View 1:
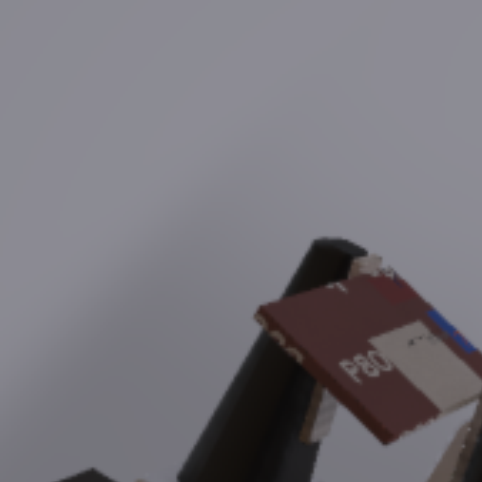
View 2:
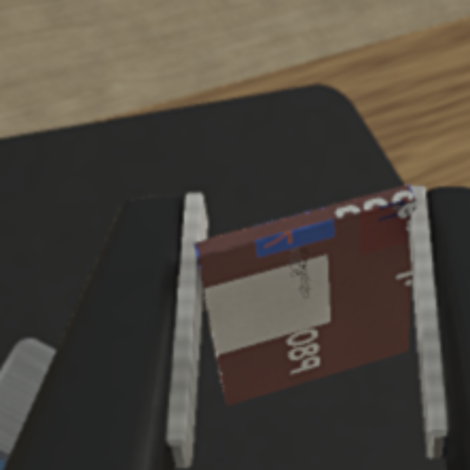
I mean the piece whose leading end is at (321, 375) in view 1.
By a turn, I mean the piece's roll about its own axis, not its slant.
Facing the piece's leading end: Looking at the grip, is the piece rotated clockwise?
yes
